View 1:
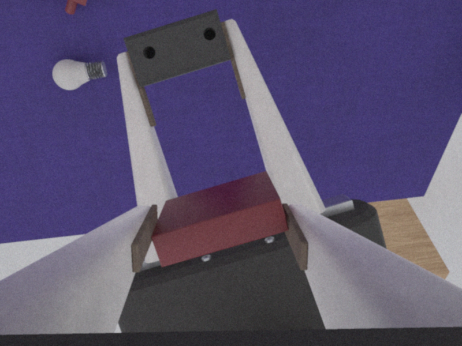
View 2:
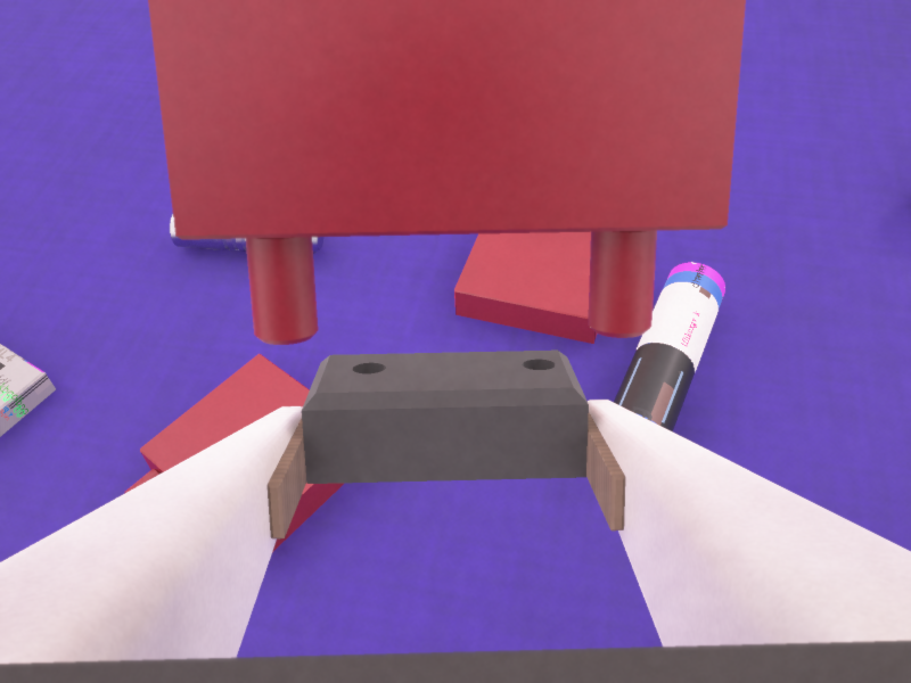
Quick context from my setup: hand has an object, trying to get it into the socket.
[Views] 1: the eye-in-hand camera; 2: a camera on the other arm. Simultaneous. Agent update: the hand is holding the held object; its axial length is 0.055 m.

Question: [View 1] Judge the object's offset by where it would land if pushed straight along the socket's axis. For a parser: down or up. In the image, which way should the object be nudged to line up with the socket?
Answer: up

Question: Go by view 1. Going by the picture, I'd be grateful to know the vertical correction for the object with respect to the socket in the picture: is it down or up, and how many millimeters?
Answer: Up, 69 mm

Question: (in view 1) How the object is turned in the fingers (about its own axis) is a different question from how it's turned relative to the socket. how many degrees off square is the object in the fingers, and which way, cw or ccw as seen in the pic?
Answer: 16° ccw

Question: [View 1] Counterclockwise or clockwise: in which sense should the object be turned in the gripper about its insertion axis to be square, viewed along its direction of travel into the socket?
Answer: Clockwise

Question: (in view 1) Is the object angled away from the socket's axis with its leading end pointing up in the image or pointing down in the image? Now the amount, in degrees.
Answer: 0°

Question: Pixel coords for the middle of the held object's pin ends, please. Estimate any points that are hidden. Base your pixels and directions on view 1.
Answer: [219, 191]

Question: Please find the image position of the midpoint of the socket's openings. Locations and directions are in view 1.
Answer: [179, 43]

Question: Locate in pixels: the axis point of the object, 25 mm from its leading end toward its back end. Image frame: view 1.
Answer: [219, 207]

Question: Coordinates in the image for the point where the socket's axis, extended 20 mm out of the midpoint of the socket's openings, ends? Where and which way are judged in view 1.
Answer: [175, 39]

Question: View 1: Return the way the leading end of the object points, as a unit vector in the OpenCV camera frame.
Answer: [-0.03, -0.22, 0.98]

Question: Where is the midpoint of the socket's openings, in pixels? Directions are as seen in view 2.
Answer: [454, 366]

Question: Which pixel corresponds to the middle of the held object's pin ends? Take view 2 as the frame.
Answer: [453, 333]

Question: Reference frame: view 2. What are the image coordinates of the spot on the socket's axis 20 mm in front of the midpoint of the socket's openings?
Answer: [452, 260]

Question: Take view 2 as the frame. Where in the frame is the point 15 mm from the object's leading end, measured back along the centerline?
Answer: [450, 173]

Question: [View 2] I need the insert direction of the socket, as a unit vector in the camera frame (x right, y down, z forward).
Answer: [0.02, 0.95, 0.30]

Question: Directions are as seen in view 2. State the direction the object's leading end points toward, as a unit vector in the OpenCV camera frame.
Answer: [0.02, 0.95, 0.30]

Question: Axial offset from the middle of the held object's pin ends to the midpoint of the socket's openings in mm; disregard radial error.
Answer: 28 mm

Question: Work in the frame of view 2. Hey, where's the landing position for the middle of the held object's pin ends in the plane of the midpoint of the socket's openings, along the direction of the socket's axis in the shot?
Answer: [458, 592]

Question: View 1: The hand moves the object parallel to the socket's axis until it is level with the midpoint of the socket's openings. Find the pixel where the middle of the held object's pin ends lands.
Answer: [219, 177]

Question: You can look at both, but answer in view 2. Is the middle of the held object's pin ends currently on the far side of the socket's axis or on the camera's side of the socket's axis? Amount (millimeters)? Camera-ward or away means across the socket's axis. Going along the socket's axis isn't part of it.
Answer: 72 mm to the camera's side

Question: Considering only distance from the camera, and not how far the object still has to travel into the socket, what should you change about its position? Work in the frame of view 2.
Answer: Move it farther from the camera
